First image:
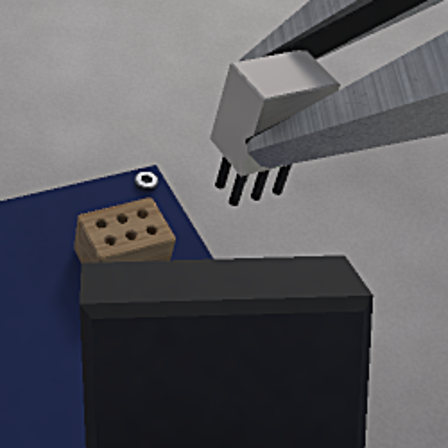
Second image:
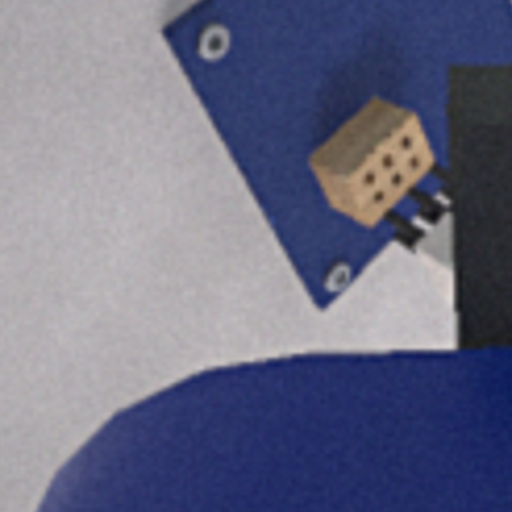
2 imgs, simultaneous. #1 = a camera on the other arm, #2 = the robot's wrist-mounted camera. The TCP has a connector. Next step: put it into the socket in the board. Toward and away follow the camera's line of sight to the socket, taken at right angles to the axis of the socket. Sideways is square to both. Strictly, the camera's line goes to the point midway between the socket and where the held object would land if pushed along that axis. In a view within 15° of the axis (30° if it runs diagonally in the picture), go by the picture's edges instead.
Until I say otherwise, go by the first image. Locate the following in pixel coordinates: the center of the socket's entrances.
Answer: (126, 226)

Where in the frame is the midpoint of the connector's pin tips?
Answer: (248, 188)

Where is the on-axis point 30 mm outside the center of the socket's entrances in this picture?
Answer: (145, 129)

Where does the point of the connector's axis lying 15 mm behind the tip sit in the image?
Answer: (267, 129)

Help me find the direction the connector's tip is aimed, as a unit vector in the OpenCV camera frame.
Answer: [-0.11, 0.72, 0.69]

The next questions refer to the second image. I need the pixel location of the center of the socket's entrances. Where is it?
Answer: (393, 170)

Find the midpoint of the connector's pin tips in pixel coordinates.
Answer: (415, 201)

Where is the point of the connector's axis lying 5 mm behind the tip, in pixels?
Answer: (438, 215)

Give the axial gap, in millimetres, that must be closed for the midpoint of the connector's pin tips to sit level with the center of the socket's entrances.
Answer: 28 mm

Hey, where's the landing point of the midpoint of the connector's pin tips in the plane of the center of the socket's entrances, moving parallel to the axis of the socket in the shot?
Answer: (303, 146)

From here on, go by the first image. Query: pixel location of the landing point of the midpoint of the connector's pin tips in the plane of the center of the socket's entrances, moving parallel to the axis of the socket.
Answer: (220, 275)

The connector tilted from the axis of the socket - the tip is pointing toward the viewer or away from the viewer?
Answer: Toward

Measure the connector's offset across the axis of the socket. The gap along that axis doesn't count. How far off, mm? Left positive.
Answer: -23 mm

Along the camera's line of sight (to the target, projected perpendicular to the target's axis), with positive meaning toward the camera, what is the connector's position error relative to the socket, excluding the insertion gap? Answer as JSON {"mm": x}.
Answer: {"mm": 7}

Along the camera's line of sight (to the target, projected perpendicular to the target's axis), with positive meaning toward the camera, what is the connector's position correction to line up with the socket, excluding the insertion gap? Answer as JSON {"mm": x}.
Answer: {"mm": -7}

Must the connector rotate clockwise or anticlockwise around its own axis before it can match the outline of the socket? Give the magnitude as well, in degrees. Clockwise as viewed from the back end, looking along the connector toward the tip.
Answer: 3 degrees clockwise

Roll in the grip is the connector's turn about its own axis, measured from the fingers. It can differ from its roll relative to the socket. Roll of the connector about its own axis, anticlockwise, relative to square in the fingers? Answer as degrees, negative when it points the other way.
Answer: 25
